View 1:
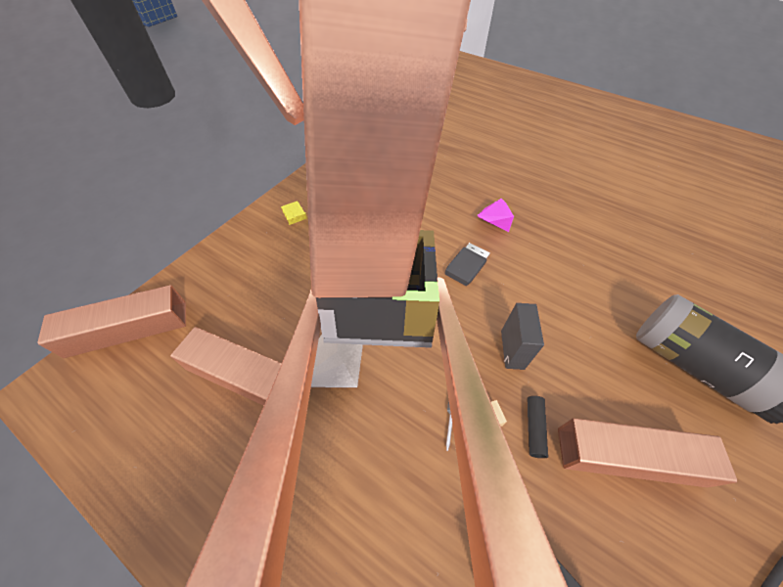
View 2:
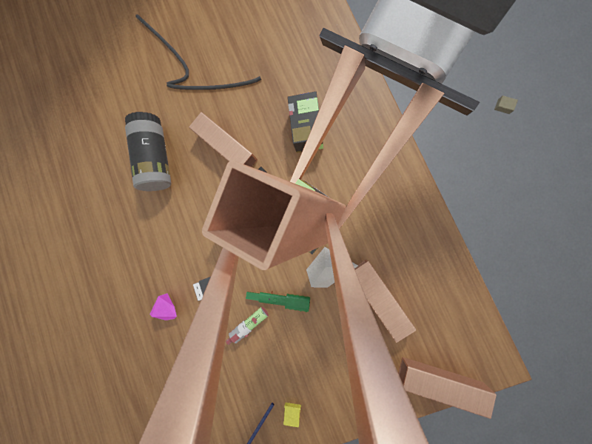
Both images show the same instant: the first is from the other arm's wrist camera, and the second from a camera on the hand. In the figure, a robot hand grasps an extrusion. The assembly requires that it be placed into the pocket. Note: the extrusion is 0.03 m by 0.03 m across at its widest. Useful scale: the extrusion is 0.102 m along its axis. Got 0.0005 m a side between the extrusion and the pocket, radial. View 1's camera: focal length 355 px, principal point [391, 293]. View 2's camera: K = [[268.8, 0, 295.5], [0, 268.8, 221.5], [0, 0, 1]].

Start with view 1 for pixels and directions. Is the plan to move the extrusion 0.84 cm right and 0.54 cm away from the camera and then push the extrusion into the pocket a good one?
Not yet. Tilt the extrusion's tail end 5.8° left, pivoting on its tip. Twist it 10.2° clockwise, as seen from its tail end. Then make that move, and push it straight in.
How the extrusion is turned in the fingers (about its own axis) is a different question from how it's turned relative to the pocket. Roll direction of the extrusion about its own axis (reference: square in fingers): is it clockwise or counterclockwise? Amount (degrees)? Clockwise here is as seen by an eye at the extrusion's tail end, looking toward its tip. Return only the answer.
Clockwise, 25.0°
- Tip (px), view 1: [357, 265]
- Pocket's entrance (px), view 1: [381, 259]
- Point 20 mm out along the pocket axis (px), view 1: [381, 210]
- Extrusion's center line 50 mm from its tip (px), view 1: [369, 109]
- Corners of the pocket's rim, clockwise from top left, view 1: [343, 232], [423, 236], [425, 291], [330, 287]
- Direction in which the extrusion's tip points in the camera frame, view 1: [-0.13, 0.70, 0.70]
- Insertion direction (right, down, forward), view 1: [-0.02, 0.72, 0.70]
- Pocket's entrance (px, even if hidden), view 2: [305, 216]
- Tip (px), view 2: [318, 216]
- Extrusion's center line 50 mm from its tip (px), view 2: [295, 215]
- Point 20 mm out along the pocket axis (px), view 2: [298, 218]
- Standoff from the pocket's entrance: 0.19 cm
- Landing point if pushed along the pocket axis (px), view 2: [318, 216]
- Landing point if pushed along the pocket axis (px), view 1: [357, 269]
